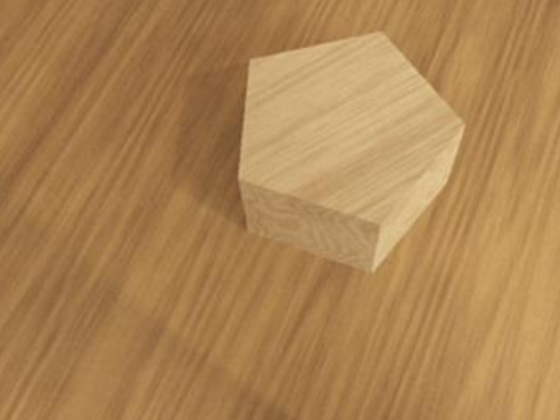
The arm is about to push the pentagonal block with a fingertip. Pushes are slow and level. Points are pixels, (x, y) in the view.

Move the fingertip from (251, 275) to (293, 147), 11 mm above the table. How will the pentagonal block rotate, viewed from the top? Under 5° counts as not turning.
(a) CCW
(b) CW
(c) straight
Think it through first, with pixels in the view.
In the view, it goes mostly up.
The center of mass is at (341, 151). Projected to the push's height, it's at (340, 163).
The push's line passes left of the center of mass.
Pushing up, left of the center of mass, turns it clockwise.
Answer: b
